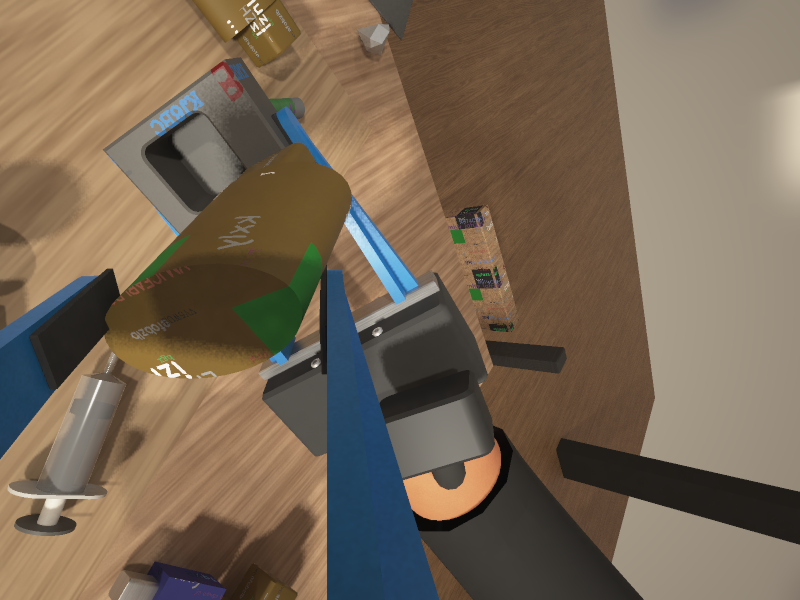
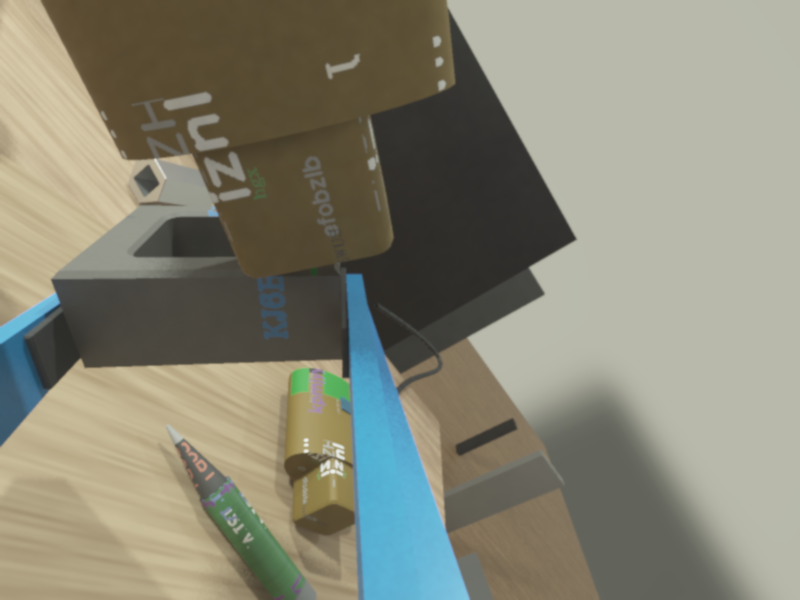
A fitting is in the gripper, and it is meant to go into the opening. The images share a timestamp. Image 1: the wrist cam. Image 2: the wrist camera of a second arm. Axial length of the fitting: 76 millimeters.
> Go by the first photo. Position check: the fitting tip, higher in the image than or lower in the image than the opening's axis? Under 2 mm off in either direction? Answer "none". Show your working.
Tip at [294, 187], opening at [196, 165]
Gap along the axis ≈ 8.4 mm
Pushed straight in, it lands at [297, 181]
Its miss has a component of 16.9 px down in the image
Scale that way ≈ 2.69 px/mm
Offset = 16.9 / 2.69 = 6.3 mm
=> lower
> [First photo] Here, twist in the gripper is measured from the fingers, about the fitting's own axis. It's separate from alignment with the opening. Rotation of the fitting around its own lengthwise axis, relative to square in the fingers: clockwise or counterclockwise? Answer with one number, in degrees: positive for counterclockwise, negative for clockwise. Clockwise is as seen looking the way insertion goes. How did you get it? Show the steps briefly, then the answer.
Across its tip, its midline runs from [272, 156] to [314, 216]
Square in the fingers, that would run from [291, 152] to [297, 219]
So it's rolled about 31° counterclockwise
=> 31
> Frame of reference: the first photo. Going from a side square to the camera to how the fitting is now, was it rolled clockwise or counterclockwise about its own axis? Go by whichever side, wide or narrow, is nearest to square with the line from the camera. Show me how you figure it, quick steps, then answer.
Across its tip, its midline runs from [272, 156] to [314, 216]
Square to the camera, that would run from [263, 165] to [323, 209]
So it's rolled about 24° clockwise
=> clockwise
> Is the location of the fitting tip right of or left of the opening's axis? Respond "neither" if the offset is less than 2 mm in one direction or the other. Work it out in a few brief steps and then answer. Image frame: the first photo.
Tip at [294, 187], opening at [196, 165]
Gap along the axis ≈ 8.4 mm
Pushed straight in, it lands at [297, 181]
Its miss has a component of 98.0 px right
Scale that way ≈ 2.67 px/mm
Offset = 98.0 / 2.67 = 36.7 mm
=> right
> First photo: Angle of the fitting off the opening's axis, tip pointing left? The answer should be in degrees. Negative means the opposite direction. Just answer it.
-10
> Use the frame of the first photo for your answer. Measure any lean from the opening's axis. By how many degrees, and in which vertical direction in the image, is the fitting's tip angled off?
9° up
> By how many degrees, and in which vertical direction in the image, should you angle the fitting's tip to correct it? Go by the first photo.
9° down
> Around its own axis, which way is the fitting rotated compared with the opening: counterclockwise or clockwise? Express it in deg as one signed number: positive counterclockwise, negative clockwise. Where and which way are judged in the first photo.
-3
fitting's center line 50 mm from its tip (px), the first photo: [240, 265]
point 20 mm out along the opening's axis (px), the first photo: [176, 180]
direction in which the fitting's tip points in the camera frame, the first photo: [0.13, -0.63, 0.77]
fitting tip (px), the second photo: [323, 235]
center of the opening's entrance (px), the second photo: [211, 231]
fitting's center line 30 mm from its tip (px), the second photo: [273, 69]
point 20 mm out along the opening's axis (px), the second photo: [196, 148]
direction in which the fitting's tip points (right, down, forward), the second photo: [0.19, 0.82, 0.54]
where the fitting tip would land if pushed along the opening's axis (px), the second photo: [324, 273]
